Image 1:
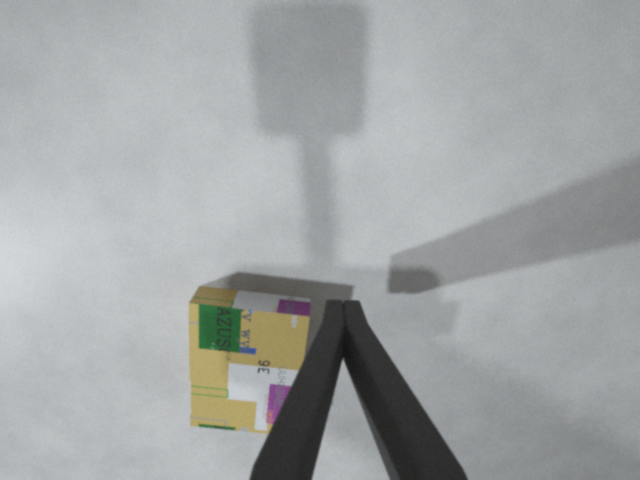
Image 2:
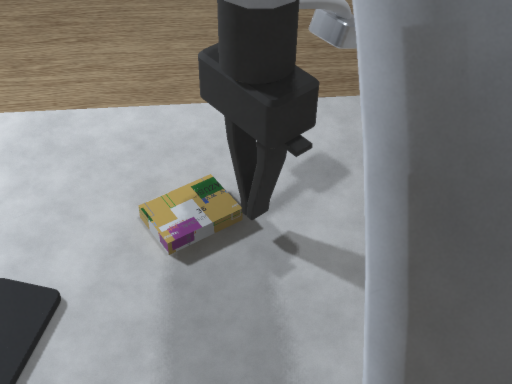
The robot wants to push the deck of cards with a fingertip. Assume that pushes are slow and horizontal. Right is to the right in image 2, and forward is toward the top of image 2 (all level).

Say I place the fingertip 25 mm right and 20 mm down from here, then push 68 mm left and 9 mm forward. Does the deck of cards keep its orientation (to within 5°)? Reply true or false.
false
